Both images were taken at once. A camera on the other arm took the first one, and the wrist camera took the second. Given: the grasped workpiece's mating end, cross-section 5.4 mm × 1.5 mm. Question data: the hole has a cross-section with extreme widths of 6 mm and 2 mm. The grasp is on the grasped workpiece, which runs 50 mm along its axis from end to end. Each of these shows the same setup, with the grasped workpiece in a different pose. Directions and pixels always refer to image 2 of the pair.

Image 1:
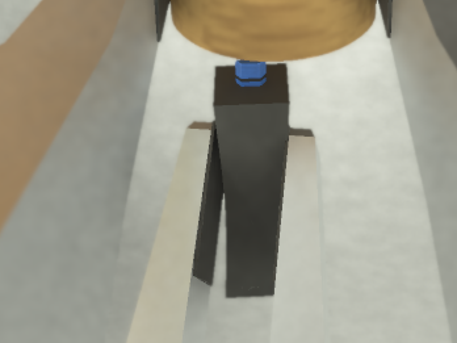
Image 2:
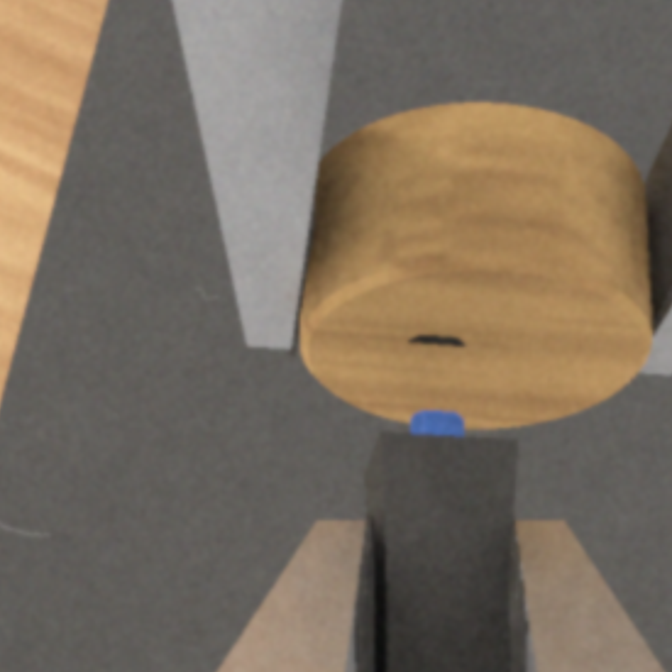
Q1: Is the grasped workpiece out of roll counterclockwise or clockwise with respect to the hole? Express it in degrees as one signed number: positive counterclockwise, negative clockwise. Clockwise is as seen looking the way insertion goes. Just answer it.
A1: 0
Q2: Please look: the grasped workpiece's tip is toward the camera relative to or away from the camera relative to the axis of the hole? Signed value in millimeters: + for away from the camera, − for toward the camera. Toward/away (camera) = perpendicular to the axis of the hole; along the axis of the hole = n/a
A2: 0.2
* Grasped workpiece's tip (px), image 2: (438, 413)
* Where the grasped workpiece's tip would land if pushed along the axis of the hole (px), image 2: (438, 341)

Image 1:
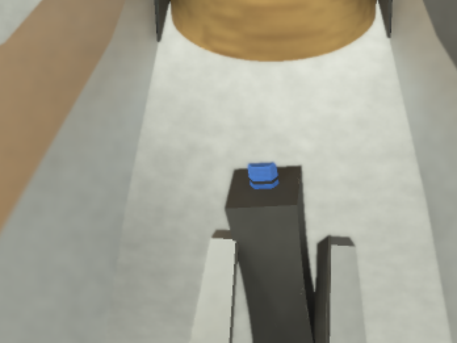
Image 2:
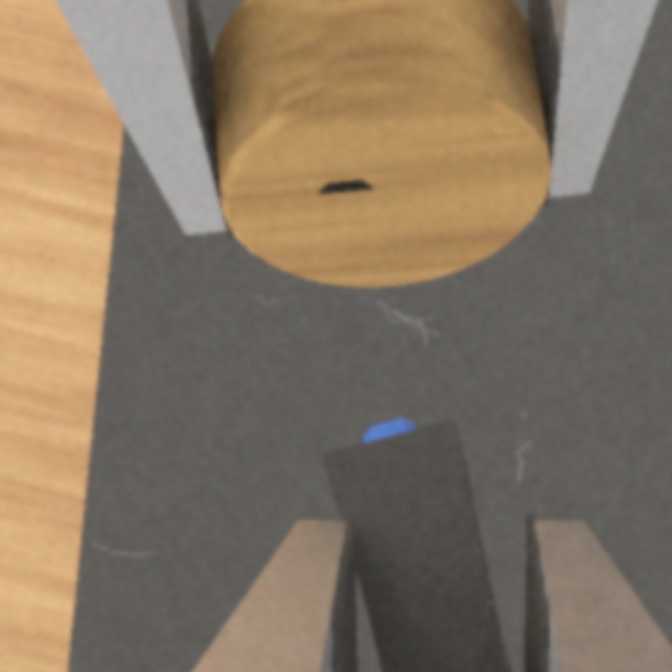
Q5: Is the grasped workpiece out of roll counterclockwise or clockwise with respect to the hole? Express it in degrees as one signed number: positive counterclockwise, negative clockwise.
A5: 7
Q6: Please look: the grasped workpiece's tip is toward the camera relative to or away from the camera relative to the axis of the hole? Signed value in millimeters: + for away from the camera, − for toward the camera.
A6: -0.4
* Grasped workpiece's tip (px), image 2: (387, 426)
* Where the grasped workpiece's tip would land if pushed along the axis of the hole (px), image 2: (360, 182)

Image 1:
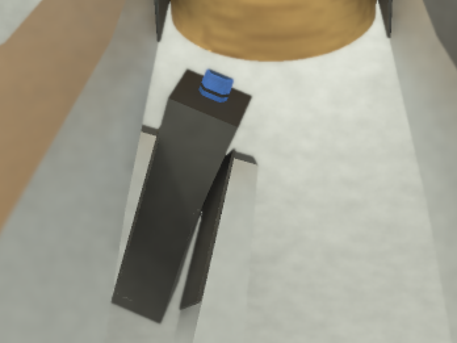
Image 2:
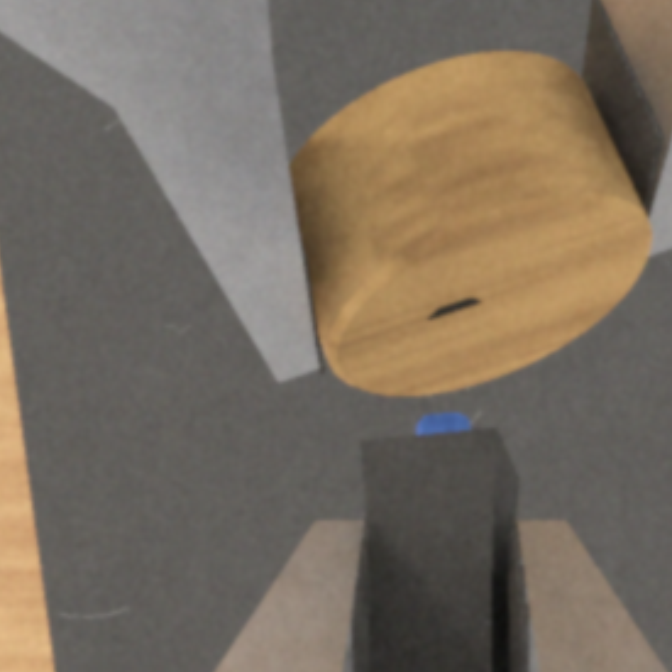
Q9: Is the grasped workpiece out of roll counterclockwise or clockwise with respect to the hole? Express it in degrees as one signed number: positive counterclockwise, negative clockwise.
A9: 12
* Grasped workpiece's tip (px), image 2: (441, 416)
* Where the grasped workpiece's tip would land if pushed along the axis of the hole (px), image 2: (404, 325)

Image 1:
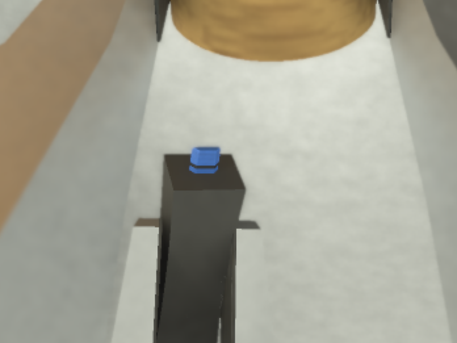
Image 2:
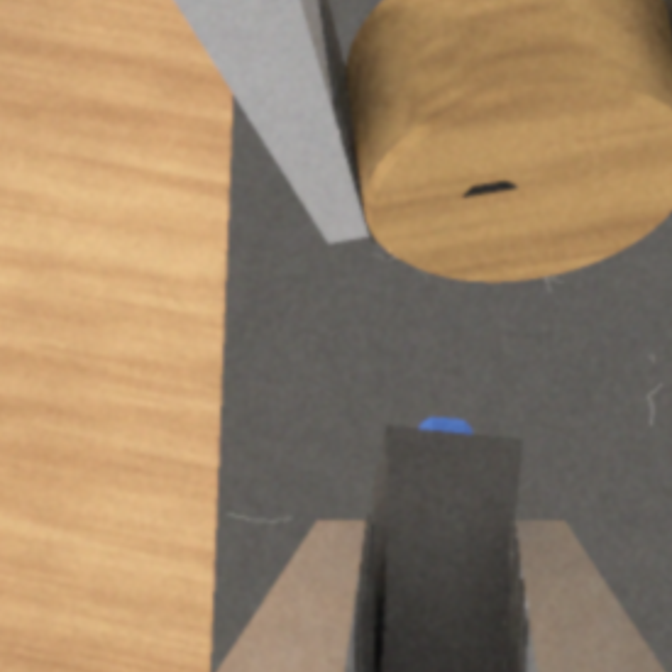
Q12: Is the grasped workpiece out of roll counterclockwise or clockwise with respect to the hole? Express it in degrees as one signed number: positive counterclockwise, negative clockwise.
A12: -14
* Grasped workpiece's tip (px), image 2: (447, 421)
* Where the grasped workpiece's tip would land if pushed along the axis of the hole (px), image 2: (413, 201)

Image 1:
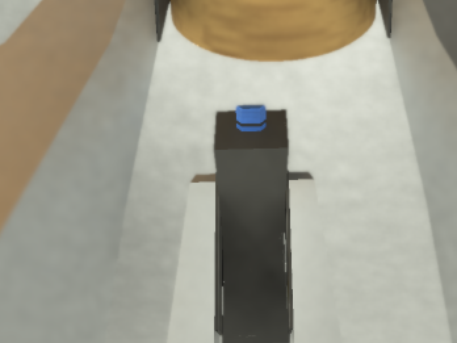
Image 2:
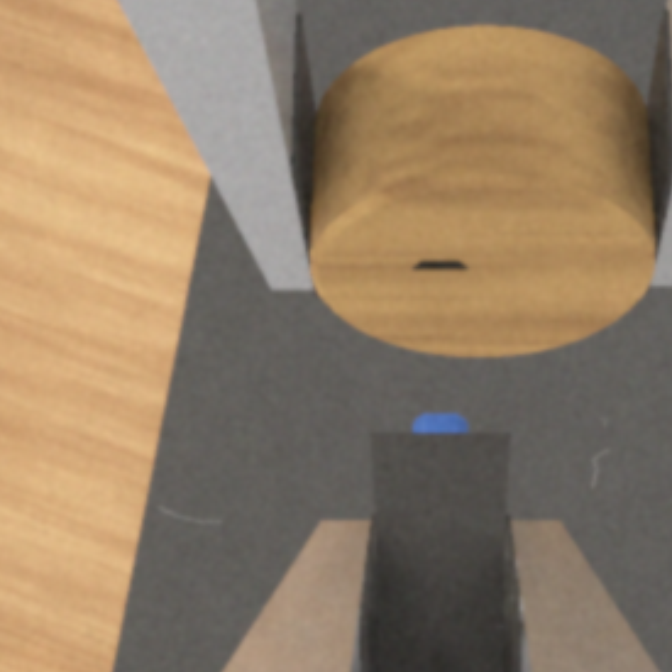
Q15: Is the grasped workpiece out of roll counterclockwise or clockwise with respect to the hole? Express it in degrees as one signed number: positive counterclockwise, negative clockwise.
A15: 0
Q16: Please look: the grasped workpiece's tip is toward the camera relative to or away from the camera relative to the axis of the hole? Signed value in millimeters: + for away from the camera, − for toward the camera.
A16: 0.0
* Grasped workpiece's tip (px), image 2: (440, 416)
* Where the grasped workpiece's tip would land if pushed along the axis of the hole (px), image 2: (440, 265)
